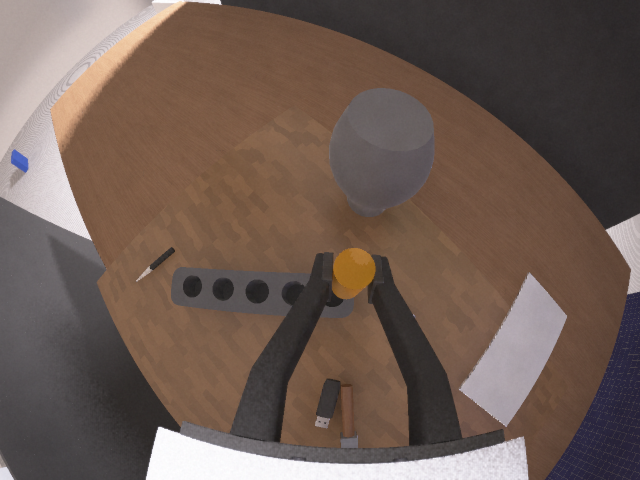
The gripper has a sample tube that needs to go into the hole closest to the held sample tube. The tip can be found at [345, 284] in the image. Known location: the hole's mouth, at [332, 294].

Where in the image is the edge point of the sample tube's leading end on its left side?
[332, 284]

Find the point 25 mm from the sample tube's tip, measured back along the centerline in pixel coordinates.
[349, 278]

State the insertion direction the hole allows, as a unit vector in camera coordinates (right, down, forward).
[0.03, 0.28, 0.96]

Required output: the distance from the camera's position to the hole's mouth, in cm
22.3 cm

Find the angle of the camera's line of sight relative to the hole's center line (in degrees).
4

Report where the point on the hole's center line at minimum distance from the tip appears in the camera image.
[333, 289]

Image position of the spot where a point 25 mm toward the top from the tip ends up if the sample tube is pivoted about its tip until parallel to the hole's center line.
[348, 279]

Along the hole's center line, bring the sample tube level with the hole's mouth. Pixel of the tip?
[342, 290]

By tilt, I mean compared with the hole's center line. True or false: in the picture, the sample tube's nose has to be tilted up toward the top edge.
True

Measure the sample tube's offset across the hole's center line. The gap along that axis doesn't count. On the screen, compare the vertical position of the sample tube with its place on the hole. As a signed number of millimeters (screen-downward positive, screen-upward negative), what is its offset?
-3.3 mm

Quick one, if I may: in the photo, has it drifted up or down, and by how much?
Up, 3.3 mm

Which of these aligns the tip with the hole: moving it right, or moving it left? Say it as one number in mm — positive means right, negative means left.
-8.7

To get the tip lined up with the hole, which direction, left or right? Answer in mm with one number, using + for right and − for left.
-8.7

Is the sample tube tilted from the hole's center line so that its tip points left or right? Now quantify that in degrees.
1° left

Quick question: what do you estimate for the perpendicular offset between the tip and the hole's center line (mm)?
9.3
